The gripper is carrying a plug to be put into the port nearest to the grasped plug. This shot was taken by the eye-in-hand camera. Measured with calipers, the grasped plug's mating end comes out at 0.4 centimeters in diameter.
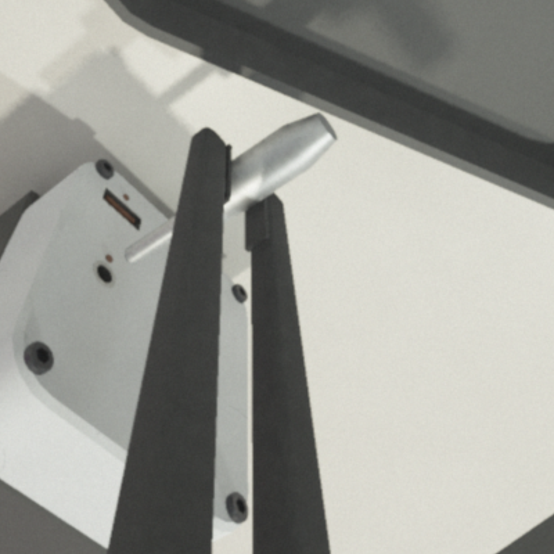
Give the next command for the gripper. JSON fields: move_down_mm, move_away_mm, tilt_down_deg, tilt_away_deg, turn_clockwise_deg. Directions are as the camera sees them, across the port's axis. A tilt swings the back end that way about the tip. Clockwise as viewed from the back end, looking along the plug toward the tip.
{"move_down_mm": -0.2, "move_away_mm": 0.1, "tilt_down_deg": -2, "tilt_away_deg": 0, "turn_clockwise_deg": 0}
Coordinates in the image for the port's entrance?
x=104, y=274
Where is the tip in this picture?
x=129, y=257
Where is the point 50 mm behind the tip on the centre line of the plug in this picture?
x=325, y=127
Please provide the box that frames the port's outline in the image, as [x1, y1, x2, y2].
[96, 264, 112, 283]
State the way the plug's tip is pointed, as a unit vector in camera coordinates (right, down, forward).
[-0.78, 0.55, 0.31]
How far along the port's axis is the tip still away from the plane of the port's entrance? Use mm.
7.2 mm
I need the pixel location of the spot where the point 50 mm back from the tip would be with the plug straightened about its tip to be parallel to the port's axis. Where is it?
x=320, y=121
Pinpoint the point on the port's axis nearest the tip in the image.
x=128, y=256
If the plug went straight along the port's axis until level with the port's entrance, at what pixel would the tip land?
x=104, y=275
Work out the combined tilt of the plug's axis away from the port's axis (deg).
2 degrees
